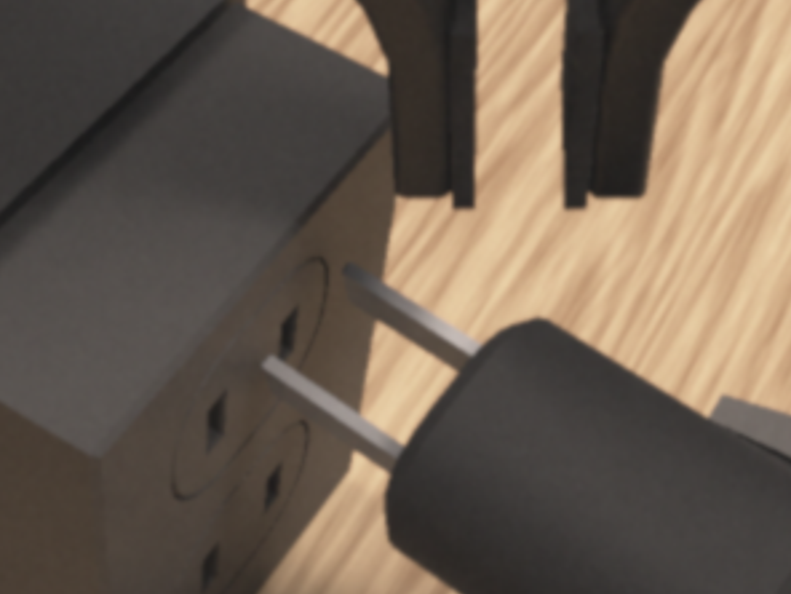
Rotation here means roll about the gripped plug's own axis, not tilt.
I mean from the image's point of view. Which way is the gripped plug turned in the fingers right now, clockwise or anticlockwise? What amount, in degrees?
14.7° anticlockwise
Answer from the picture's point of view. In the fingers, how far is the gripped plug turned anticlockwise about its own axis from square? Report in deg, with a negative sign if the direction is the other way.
+14.7
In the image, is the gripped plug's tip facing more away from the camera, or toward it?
Away
